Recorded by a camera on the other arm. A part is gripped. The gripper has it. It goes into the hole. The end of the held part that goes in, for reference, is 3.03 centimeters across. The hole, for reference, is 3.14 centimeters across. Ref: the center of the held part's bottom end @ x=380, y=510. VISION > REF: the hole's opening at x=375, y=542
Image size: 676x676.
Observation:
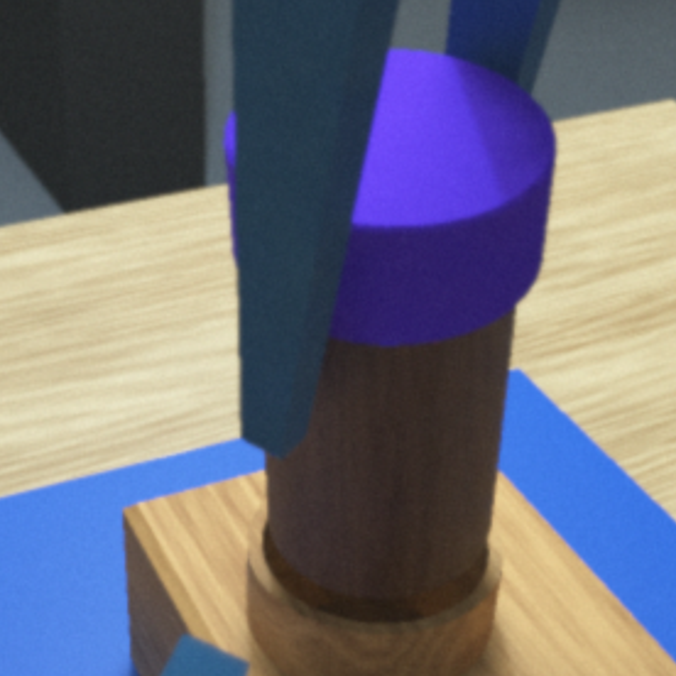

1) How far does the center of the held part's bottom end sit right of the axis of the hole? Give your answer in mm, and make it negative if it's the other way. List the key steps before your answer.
Tip at x=380, y=510, hole at x=375, y=542
Gap along the axis ≈ 5.9 mm
Pushed straight in, it lands at x=377, y=543
Its miss has a component of 1.3 px right
Scale that way ≈ 7.28 px/mm
Offset = 1.3 / 7.28 = 0.2 mm
=> 0.2
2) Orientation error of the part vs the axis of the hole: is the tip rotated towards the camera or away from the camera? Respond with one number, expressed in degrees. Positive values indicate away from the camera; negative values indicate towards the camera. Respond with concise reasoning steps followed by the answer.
If it were straight, the part would be seen about 50° from end-on
It's seen about 42° from end-on
Its top leans 50 - 42 = 8° towards the camera, so its tip points away from the camera
=> 8
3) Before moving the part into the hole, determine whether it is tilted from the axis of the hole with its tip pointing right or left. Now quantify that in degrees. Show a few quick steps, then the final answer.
Tip at x=380, y=510
50 mm back along its center line: x=389, y=202
If it were straight, that would be at x=410, y=171
The difference has a component of 17.7 px left
At about 9.0 px/mm, that's 17.7 / 9.0 = 2.0 mm
Its top leans asin(2.0 / 50) = 2° that way, so its tip points right
=> 2° right
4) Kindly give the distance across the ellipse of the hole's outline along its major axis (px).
228
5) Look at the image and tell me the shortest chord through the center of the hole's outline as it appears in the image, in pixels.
150
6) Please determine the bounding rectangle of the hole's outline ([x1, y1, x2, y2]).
[261, 471, 488, 623]
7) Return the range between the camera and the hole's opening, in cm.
18.7 cm
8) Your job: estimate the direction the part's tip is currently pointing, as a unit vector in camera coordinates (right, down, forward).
[-0.02, 0.72, 0.70]
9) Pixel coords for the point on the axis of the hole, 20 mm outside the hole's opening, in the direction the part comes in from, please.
x=386, y=425
